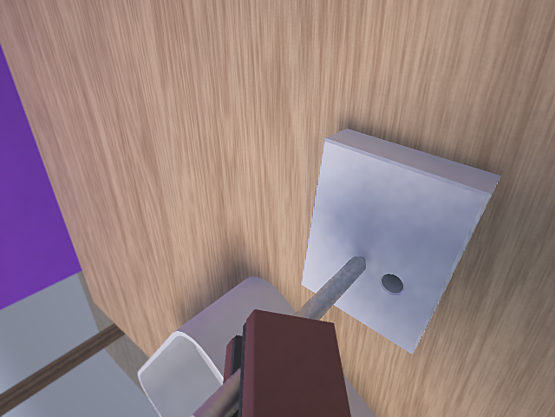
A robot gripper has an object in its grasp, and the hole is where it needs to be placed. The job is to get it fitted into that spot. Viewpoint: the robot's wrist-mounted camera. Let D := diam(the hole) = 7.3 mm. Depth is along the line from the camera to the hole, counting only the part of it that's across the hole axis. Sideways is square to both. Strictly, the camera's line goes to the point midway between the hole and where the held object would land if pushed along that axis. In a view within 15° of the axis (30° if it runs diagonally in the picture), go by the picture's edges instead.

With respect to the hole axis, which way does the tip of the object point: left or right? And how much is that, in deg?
0°
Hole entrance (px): (391, 284)
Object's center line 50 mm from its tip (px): (266, 358)
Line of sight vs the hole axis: 41°
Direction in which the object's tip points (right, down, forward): [0.63, -0.37, 0.68]
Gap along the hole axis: 0.2 mm
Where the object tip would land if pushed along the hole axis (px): (362, 259)
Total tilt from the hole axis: 0°
